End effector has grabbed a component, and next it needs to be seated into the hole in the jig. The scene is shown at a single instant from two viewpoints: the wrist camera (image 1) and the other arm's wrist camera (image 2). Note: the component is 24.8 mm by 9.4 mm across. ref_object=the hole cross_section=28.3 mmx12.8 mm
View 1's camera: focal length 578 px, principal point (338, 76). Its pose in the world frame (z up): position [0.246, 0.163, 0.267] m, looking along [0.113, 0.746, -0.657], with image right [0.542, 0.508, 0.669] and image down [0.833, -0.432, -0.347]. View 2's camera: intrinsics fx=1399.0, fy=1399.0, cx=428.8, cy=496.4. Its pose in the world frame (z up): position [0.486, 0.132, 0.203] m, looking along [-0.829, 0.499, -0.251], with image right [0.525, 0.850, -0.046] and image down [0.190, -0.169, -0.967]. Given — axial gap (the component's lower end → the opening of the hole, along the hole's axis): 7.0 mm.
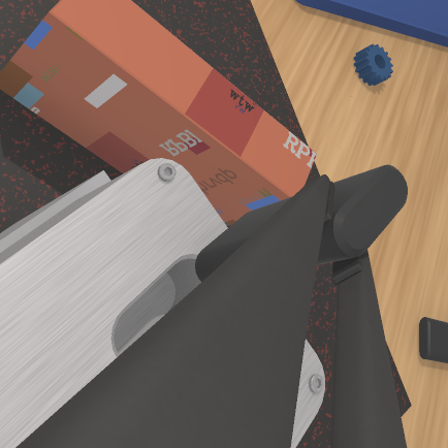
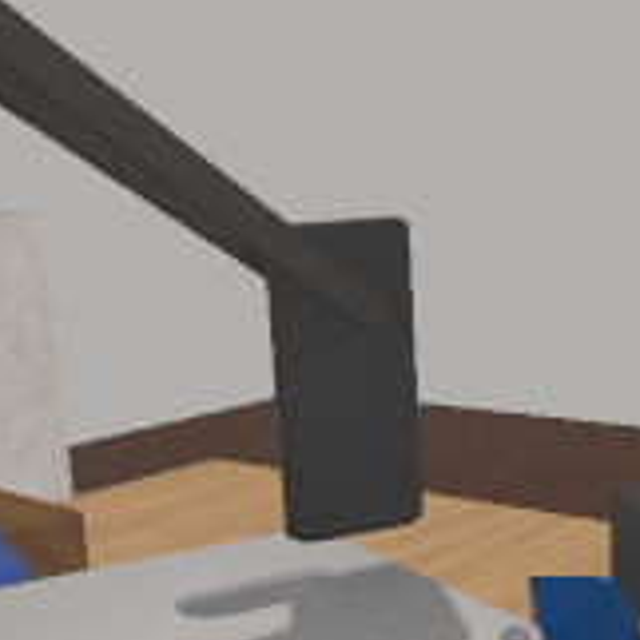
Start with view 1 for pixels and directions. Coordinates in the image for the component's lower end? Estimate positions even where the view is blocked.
(231, 247)
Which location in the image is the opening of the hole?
(168, 308)
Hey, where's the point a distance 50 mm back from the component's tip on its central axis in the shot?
(373, 207)
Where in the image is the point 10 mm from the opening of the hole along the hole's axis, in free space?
(190, 304)
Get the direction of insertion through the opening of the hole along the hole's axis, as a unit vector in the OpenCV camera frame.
[-0.67, 0.35, 0.66]
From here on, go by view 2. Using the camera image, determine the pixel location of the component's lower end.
(355, 528)
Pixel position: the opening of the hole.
(263, 592)
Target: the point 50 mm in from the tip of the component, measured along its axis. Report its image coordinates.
(337, 229)
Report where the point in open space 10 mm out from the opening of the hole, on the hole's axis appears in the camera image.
(259, 533)
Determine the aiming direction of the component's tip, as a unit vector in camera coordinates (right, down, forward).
[0.05, 0.97, 0.25]
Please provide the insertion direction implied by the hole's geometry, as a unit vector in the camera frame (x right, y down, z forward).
[0.05, 0.97, 0.25]
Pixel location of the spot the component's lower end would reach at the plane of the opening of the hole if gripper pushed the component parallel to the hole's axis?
(358, 568)
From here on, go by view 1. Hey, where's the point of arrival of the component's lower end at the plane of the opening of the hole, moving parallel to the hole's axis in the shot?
(217, 251)
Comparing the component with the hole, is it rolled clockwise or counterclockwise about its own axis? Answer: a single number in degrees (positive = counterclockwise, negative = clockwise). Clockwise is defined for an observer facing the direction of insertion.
-4
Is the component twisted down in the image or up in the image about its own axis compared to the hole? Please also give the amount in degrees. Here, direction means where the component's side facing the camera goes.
up, 4°
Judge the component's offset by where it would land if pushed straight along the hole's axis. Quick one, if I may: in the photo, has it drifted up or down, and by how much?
Up, 10.5 mm
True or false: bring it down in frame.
True
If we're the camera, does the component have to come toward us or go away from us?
toward us
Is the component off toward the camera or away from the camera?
away from the camera
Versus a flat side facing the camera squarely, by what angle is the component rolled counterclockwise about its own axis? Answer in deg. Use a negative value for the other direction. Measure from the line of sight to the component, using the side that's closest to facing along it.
22
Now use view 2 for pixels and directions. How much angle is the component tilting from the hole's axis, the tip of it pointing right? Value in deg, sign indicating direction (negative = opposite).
0
